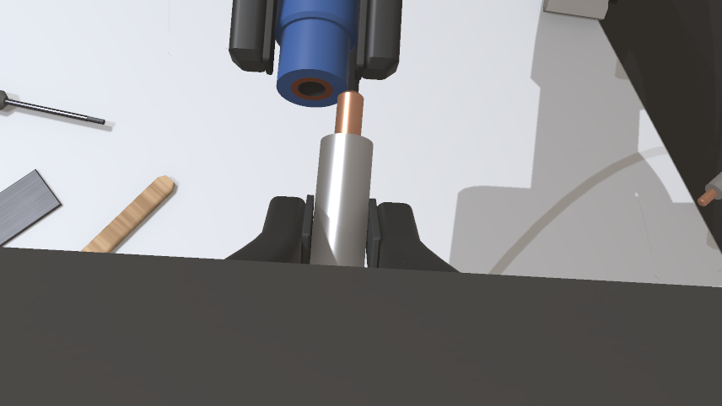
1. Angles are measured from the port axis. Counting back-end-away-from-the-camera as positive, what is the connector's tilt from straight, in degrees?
6 degrees
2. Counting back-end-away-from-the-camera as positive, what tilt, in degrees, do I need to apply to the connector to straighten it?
-6 degrees
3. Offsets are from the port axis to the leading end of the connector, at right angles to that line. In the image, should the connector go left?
Yes
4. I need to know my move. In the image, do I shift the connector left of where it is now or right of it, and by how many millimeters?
Left of it, 8.2 mm
